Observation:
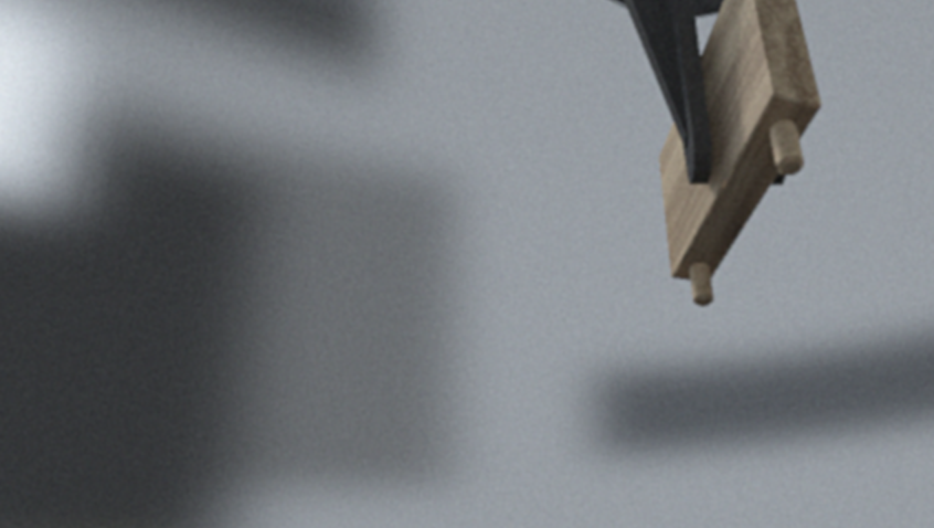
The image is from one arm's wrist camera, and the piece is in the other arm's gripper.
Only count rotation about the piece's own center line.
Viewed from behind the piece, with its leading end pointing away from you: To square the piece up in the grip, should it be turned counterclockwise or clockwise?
Clockwise
